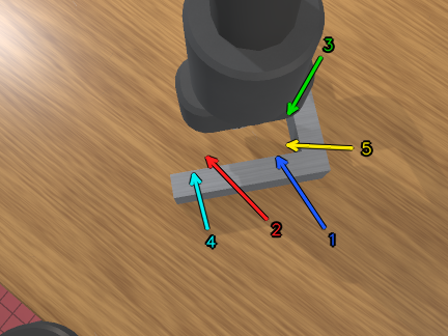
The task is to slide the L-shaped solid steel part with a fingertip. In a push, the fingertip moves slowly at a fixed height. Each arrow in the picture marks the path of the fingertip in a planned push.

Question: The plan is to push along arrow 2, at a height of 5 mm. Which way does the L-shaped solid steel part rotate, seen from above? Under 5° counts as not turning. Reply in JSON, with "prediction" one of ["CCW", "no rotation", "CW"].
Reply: {"prediction": "CW"}
